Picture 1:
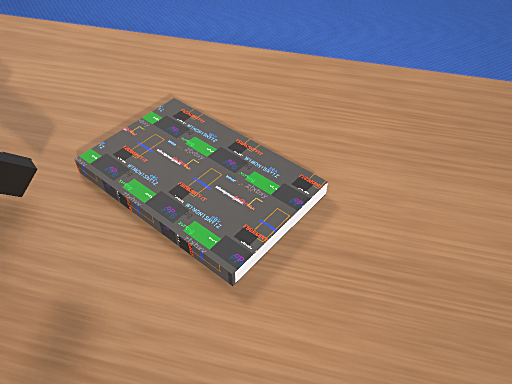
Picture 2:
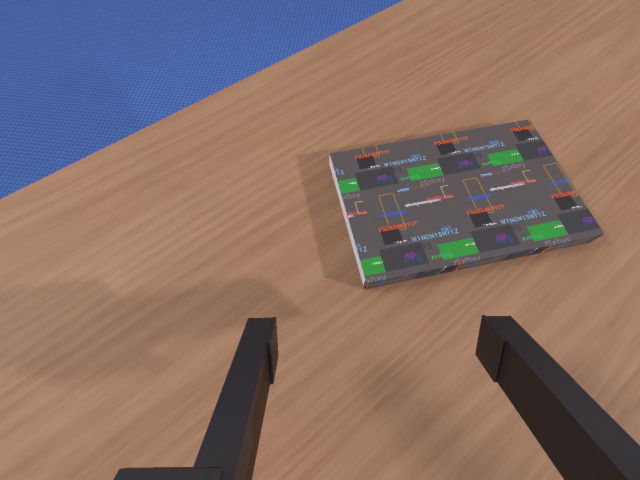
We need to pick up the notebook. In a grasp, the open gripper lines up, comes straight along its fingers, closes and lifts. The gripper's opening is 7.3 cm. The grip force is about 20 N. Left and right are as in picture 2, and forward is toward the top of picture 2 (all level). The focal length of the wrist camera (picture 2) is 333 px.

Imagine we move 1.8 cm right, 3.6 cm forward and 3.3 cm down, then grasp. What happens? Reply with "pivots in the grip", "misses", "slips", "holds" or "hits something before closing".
slips
